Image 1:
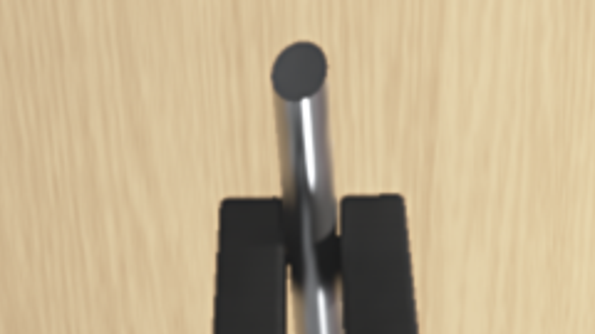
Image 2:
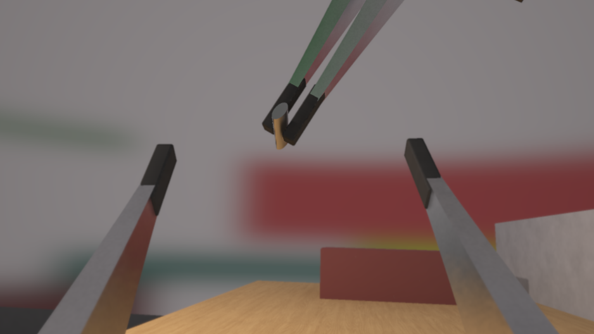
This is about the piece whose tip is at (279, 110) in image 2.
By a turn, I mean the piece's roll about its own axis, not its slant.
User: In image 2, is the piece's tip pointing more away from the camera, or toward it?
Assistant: toward

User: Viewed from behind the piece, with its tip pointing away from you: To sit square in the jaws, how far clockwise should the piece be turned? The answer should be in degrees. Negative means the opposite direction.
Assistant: 5
